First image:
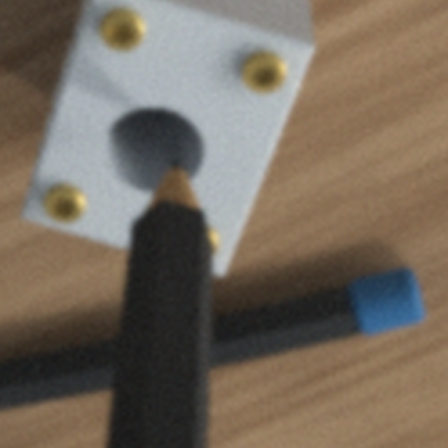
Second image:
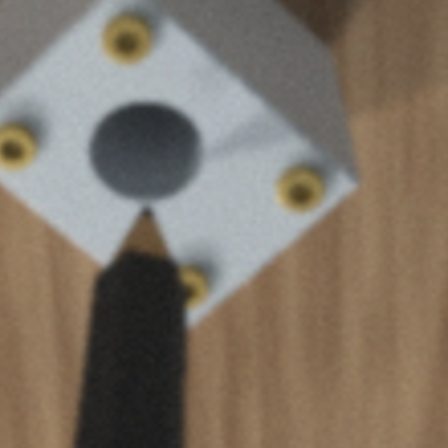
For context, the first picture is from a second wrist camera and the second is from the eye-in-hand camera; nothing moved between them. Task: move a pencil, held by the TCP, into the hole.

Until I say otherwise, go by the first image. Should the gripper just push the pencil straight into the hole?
Not yet. Move the pencil 3.4 mm left and 2.3 mm to the far side. Then slide it straight in.
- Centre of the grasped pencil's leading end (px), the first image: (177, 162)
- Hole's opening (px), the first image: (154, 150)
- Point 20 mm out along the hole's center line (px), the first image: (145, 224)
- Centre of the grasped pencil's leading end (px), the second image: (147, 208)
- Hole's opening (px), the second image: (146, 152)
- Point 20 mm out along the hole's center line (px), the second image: (144, 238)
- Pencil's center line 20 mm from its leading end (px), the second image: (140, 301)
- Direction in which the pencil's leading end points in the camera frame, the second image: [0.02, -0.32, 0.95]
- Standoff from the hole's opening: 6.7 mm
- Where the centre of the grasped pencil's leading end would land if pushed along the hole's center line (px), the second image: (147, 181)
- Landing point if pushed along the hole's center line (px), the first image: (179, 139)

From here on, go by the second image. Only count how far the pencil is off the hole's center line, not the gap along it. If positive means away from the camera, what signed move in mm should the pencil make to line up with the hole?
-4.1 mm

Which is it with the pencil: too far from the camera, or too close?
Too far from the camera, 4.1 mm.
